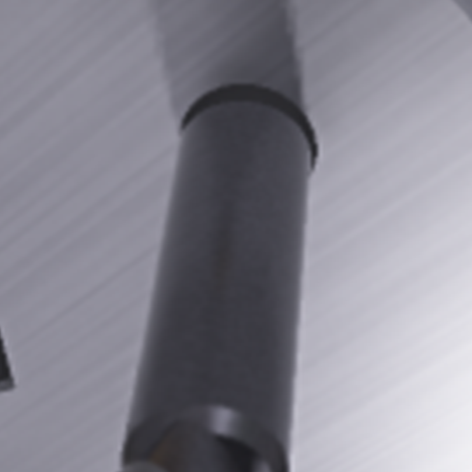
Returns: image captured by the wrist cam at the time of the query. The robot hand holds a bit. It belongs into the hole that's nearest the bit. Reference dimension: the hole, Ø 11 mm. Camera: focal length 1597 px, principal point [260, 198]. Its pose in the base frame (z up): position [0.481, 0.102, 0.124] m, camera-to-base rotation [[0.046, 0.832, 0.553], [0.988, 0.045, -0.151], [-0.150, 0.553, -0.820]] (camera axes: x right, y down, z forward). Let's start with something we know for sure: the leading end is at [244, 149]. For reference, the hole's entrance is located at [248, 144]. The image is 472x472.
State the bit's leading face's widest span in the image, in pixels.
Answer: 107

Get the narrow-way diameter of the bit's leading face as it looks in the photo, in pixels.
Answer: 86

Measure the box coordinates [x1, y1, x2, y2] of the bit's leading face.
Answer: [192, 105, 297, 192]

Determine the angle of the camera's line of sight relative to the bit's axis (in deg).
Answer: 36

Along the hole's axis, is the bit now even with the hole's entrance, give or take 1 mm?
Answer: Yes

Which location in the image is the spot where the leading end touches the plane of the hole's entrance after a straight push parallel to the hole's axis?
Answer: [246, 145]

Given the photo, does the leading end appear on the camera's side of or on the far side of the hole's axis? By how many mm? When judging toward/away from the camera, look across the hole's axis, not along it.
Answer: 0 mm

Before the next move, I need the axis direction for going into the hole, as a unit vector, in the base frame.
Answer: [0.00, 0.00, -1.00]

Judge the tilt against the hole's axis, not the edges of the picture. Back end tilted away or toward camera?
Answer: away

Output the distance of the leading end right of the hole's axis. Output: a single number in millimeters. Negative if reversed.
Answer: 0

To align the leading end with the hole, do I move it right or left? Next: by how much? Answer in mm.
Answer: 0 mm

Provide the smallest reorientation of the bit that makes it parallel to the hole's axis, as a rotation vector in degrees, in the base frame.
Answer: [5, -3, 0]

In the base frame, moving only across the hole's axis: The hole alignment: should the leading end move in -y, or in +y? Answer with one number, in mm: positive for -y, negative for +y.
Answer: 0

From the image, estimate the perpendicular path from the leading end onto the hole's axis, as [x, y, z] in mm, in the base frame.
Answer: [-0.1, 0.2, 0.0]

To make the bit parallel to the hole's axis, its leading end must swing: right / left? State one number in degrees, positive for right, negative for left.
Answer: 6
